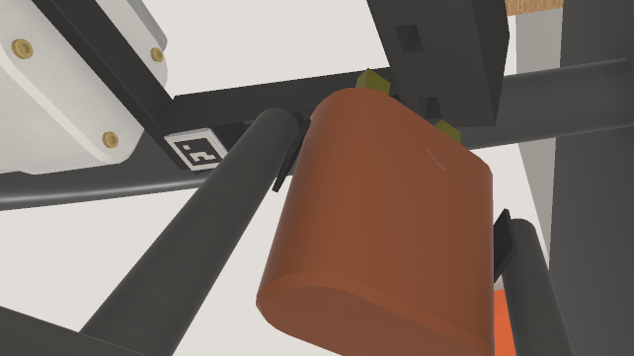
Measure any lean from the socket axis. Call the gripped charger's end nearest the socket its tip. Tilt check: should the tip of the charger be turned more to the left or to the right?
right
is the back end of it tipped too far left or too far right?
right
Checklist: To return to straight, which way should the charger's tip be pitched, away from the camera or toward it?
The tip should be pitched 5° toward the camera.
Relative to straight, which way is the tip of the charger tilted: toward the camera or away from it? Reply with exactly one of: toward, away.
away
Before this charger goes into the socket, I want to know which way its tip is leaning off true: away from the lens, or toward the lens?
Away from the lens
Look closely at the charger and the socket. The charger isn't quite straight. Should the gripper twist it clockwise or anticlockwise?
clockwise
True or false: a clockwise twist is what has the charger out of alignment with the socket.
False
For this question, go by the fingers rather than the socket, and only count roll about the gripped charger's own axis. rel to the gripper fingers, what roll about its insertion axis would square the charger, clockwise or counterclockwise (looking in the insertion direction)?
counterclockwise
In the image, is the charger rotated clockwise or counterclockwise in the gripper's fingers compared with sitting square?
clockwise
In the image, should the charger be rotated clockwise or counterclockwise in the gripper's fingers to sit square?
counterclockwise
